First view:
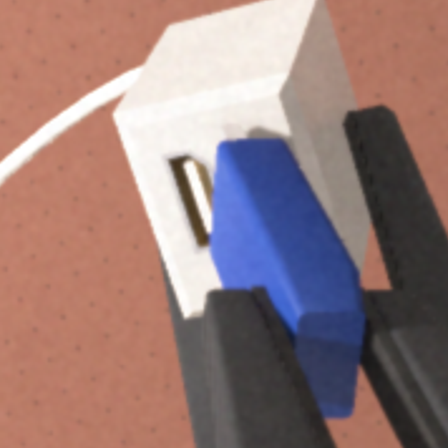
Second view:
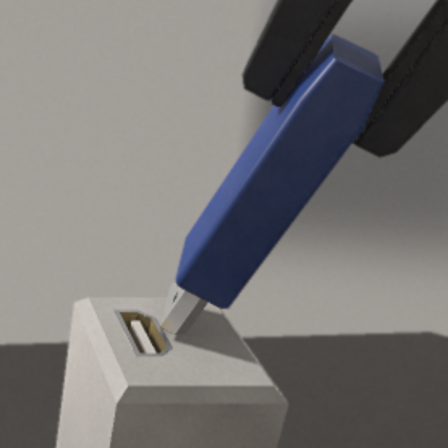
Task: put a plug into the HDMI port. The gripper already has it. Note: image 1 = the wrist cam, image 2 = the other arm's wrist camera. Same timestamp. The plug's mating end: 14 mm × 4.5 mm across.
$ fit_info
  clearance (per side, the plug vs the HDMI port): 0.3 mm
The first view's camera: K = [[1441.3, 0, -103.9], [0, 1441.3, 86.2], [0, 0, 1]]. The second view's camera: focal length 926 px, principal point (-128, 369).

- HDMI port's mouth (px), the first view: (199, 200)
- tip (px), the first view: (232, 167)
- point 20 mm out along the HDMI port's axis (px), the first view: (173, 262)
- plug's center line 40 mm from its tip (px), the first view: (307, 326)
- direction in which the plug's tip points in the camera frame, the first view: [-0.01, -0.41, 0.91]
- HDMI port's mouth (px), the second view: (144, 332)
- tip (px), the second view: (176, 314)
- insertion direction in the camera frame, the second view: [0.00, 0.86, 0.51]
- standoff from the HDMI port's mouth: 1.1 mm
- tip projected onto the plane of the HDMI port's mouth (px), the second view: (175, 320)
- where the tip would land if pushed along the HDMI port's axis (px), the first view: (233, 164)
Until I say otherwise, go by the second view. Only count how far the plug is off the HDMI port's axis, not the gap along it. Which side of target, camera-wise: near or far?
Far.
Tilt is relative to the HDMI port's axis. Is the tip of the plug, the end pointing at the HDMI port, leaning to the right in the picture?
No
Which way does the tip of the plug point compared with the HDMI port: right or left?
Left
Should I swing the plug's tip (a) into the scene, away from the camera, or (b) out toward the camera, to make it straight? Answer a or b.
b
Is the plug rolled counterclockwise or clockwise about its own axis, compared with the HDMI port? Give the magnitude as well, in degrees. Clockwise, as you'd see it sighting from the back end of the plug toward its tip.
clockwise, 20.7 deg
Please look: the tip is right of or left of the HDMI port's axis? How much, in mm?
right, 4.6 mm
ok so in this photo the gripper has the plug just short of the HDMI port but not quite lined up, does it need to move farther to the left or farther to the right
farther to the left
